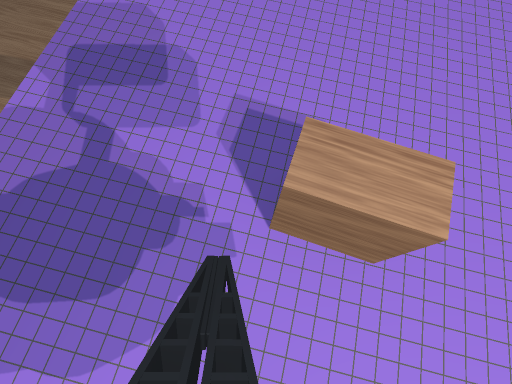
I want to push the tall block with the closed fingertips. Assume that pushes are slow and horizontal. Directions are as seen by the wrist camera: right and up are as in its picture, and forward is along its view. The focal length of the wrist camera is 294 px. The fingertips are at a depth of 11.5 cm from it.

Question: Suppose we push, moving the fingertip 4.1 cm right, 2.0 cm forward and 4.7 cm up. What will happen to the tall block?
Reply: It slides, and turns clockwise by about 40° (seen from above).
